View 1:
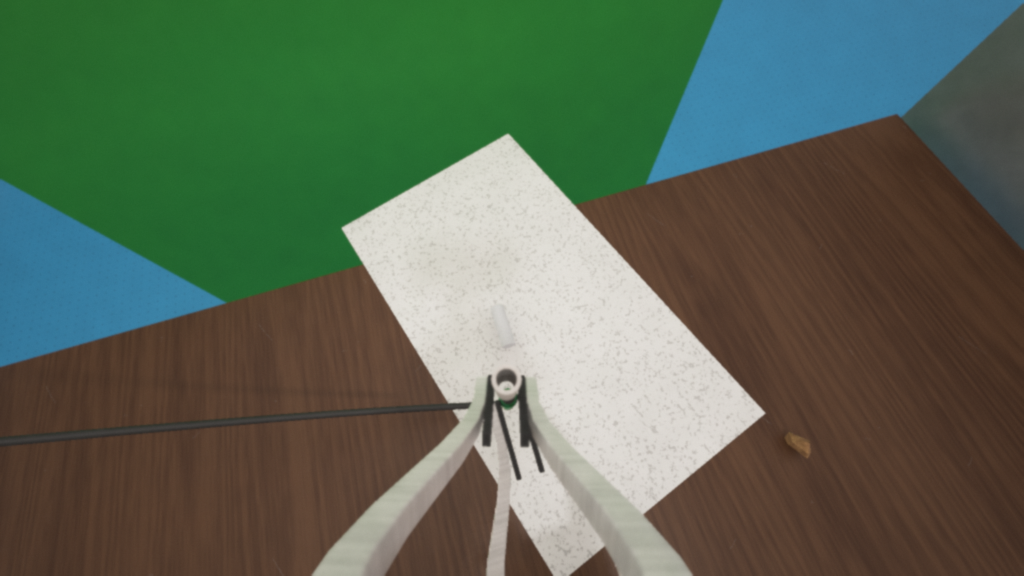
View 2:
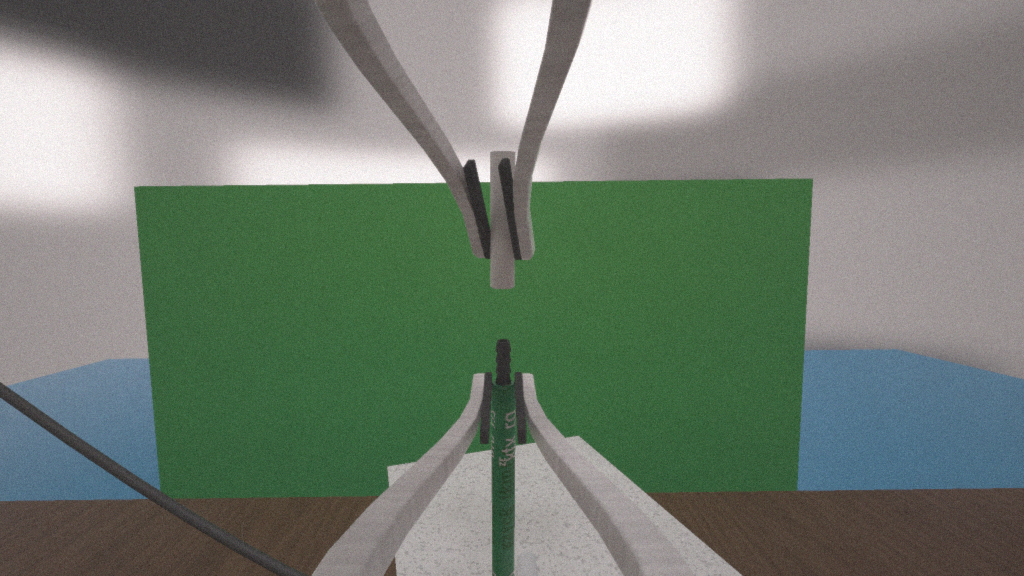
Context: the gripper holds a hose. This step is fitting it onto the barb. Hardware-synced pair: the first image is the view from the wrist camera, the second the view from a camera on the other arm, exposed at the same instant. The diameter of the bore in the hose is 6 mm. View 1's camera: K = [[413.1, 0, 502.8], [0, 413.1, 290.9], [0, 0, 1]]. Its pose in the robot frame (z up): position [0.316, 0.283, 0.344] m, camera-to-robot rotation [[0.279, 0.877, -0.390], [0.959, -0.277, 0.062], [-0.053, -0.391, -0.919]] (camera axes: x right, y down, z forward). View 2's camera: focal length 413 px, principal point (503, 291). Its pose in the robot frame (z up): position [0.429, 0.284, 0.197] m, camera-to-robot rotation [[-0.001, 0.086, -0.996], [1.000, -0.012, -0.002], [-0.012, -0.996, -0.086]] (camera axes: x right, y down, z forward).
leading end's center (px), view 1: (506, 389)
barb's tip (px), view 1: (508, 396)
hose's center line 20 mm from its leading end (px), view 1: (506, 385)
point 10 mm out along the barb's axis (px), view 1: (508, 395)
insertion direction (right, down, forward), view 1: [0.01, 0.29, 0.96]
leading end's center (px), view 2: (502, 287)
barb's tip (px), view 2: (503, 340)
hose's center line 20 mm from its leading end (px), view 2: (502, 228)
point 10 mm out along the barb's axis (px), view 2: (503, 313)
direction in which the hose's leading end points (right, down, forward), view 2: [0.00, 0.98, 0.20]
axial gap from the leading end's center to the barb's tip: 18.7 mm
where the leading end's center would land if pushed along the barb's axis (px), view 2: (502, 339)
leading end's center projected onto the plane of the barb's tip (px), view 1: (506, 391)

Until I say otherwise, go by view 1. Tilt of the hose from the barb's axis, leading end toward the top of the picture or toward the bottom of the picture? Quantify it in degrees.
0°
